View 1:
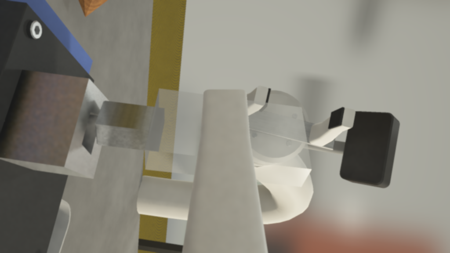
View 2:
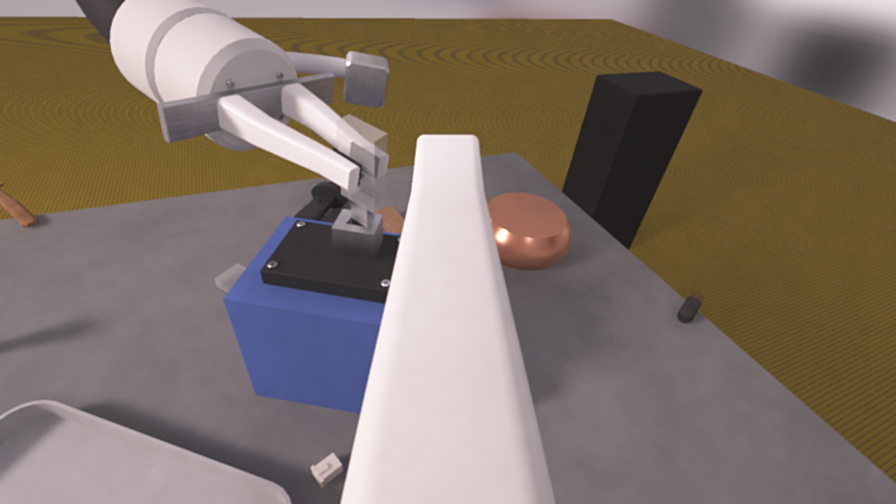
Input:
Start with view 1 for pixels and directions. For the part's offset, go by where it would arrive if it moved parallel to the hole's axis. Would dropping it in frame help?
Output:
Yes
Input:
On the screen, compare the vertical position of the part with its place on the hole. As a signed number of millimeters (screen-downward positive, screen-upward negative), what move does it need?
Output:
+4 mm
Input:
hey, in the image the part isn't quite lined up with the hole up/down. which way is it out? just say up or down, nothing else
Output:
up
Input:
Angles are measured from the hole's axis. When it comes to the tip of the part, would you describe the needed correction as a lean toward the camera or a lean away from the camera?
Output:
Away
